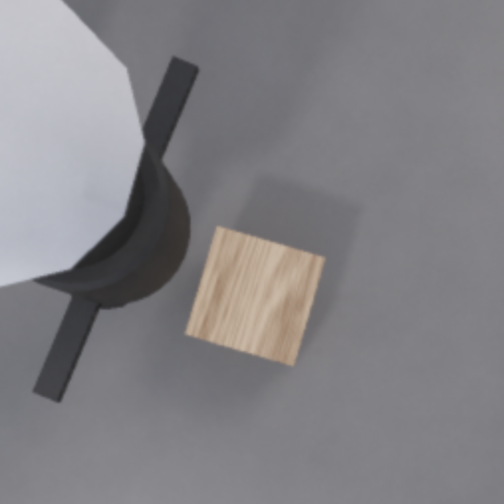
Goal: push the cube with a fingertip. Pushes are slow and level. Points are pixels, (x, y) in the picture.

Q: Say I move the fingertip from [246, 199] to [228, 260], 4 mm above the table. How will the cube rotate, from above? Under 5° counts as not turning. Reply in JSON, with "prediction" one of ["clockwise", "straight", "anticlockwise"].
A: {"prediction": "anticlockwise"}
